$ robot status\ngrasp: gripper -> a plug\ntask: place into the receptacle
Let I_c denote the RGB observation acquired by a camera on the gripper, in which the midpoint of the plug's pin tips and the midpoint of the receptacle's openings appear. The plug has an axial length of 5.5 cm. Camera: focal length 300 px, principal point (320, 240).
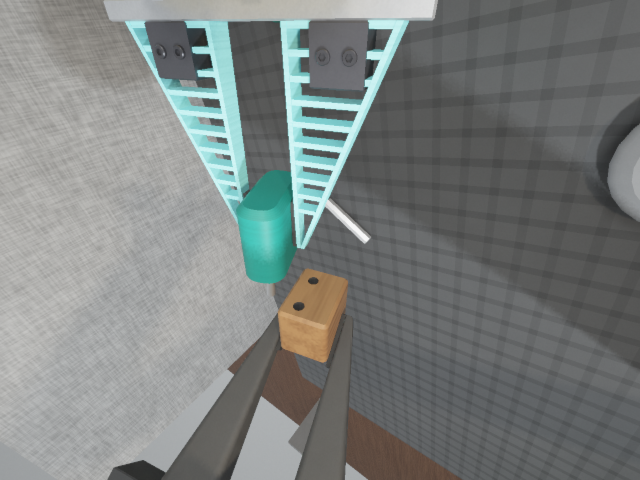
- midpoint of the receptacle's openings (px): (306, 292)
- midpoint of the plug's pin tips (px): (277, 280)
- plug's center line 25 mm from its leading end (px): (274, 244)
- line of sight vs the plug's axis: 44°
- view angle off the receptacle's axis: 43°
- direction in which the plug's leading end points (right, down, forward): [-0.04, 0.78, 0.62]
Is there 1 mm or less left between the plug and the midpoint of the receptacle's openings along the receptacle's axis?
yes
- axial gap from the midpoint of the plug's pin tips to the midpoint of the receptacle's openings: 0.9 mm
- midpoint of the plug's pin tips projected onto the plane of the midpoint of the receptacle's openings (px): (277, 282)
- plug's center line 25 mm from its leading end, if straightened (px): (273, 243)
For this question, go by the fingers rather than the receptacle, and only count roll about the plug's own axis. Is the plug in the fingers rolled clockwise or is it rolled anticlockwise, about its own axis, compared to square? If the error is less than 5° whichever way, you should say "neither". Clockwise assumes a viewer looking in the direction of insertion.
anticlockwise
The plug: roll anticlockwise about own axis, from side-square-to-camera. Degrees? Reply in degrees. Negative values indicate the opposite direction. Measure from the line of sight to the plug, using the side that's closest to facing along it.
-21
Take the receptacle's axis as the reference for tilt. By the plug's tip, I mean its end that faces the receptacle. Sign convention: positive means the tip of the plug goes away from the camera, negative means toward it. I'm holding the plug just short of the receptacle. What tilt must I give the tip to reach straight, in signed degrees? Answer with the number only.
-2
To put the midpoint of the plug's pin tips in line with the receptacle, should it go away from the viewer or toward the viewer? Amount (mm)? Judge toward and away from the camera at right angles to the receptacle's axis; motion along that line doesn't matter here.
9.4 mm toward
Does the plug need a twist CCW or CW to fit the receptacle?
It needs a 9° twist CW.
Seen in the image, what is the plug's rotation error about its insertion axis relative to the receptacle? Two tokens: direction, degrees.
anticlockwise 9
